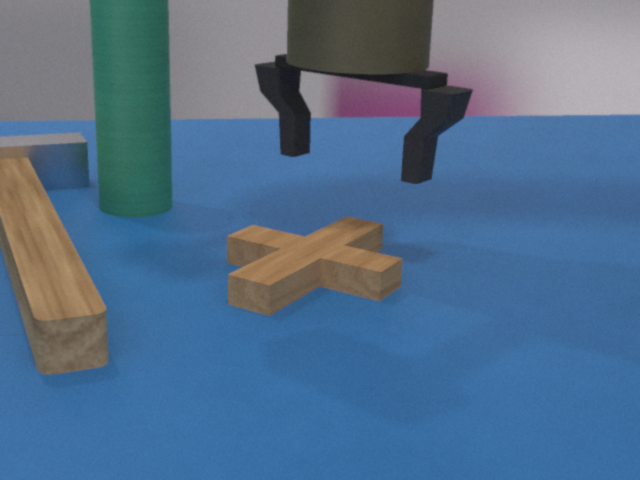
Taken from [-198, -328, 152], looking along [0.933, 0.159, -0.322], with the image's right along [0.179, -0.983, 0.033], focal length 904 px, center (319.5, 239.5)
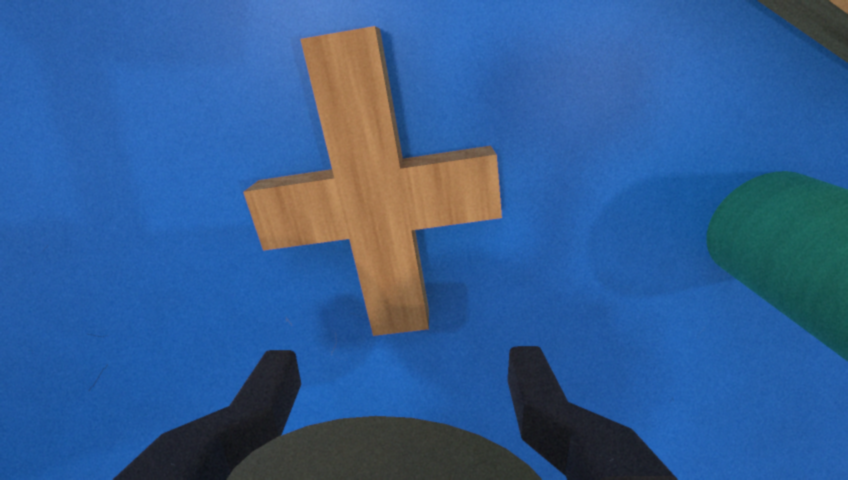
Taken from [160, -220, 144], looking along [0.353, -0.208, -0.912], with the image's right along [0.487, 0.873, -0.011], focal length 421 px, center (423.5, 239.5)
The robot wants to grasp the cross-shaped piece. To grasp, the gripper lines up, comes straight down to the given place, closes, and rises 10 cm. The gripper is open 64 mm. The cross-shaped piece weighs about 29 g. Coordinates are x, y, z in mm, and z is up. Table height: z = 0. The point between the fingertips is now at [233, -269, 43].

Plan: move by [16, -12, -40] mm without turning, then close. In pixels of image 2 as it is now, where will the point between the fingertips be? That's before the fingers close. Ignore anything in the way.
[403, 339]

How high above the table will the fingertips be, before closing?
3 mm

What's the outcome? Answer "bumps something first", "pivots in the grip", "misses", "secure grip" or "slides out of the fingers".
misses

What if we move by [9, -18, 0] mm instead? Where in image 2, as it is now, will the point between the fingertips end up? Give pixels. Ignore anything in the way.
[368, 408]

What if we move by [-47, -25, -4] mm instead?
[246, 278]
